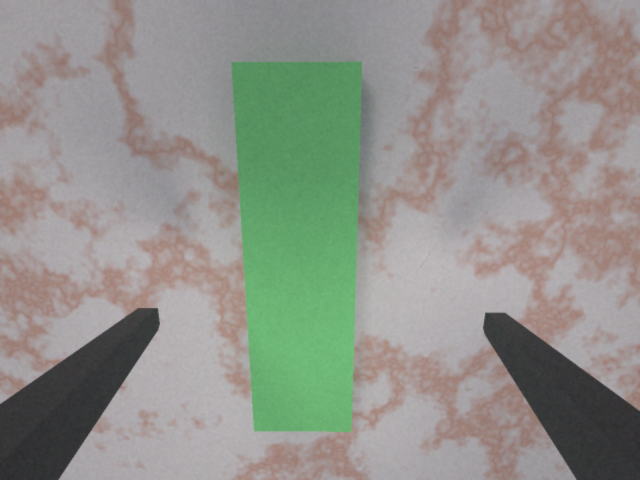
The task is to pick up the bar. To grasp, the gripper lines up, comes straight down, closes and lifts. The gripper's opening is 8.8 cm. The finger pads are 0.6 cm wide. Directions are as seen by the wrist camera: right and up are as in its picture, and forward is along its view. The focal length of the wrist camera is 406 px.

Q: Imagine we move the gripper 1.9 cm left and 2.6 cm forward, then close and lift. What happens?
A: The fingers miss it, and close on air.
